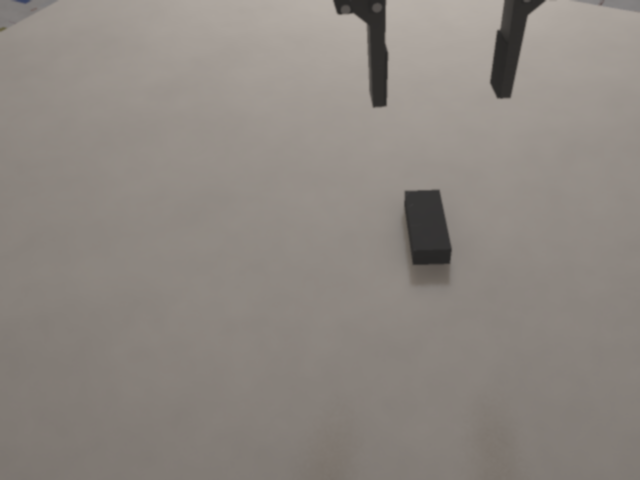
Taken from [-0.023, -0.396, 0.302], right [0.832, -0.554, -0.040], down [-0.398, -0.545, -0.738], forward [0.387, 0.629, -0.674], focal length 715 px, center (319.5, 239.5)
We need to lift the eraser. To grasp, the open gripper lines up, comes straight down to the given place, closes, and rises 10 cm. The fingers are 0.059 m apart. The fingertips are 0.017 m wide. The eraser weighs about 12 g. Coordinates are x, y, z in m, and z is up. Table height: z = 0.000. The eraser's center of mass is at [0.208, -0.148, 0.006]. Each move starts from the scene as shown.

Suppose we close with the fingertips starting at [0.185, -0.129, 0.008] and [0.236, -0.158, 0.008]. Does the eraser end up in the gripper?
Yes.

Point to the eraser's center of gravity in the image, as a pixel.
[426, 225]

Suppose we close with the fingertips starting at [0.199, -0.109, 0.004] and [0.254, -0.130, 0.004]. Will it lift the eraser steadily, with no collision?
No

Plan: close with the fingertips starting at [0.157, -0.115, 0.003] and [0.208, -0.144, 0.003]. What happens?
A finger hits the eraser on the way in.

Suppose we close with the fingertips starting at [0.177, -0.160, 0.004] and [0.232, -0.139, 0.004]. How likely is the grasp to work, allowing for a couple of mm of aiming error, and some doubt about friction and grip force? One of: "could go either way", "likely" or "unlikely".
unlikely

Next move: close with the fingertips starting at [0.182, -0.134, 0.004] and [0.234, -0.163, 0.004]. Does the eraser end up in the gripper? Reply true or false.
true

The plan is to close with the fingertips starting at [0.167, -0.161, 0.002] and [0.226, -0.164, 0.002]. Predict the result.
It's held firmly, and lifts cleanly.

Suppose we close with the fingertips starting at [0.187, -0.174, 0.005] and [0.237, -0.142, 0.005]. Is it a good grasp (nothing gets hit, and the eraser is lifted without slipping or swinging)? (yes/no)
no

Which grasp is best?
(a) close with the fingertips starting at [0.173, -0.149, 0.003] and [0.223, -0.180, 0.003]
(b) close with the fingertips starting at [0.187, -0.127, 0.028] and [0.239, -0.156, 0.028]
(a)
